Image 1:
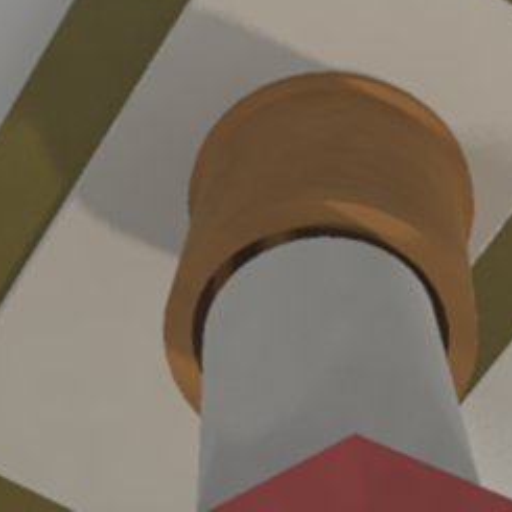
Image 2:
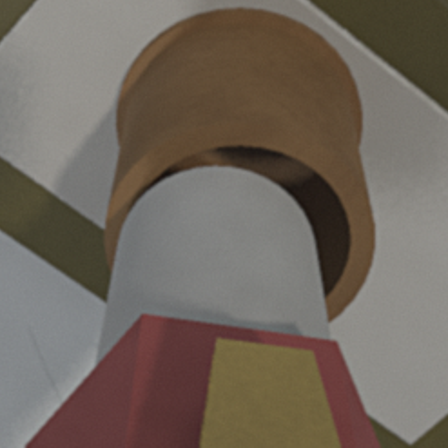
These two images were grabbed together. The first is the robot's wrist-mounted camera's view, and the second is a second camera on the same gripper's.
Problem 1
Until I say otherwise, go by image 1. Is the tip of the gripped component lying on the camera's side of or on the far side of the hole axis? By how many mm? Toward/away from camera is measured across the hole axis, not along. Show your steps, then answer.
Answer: Image 1: tip at x=320, y=339, hole at x=320, y=339
Image 2: tip at x=216, y=258, hole at x=239, y=242
Let g be the gap along the axis, d the offset away from image 1's camera, and s the offset to the right in image 1
s ≈ 0.0 mm
In image 1 it looks 0.0 mm out along the axis: 0.58 g + 0.81 d = 0.0
In image 2 it looks -3.4 mm across the axis (right is positive): 0.97 d + 0.23 s = -3.4
Solving: g = 4.9 mm, d = -3.5 mm
Final answer: camera's side, 3.5 mm
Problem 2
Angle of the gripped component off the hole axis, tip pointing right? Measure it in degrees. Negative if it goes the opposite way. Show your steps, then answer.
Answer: Tip at x=320, y=339
20 mm back along its center line: x=333, y=447
If it were straight, that would be at x=312, y=449
The difference has a component of 20.9 px right
At about 9.1 px/mm, that's 20.9 / 9.1 = 2.3 mm
Its back end leans asin(2.3 / 20) = 7° that way, so its tip points left
Final answer: -7
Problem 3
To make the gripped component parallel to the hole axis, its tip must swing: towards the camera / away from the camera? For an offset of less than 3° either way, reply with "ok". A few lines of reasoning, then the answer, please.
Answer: Tip at x=320, y=339
20 mm back along its center line: x=333, y=447
If it were straight, that would be at x=312, y=449
The difference has a component of 2.1 px towards the camera
At about 7.39 px/mm, that's 2.1 / 7.39 = 0.3 mm
Its back end leans asin(0.3 / 20) = 1° that way, so its tip points away from the camera
Final answer: ok
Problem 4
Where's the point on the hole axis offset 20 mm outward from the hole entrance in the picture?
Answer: x=312, y=444
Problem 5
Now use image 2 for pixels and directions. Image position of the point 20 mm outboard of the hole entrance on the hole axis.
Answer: x=240, y=335
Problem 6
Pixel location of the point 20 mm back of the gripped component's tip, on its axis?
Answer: x=215, y=341
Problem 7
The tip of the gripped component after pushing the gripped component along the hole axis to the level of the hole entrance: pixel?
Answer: x=217, y=237
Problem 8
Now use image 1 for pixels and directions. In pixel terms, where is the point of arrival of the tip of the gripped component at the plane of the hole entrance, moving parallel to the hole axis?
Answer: x=322, y=316
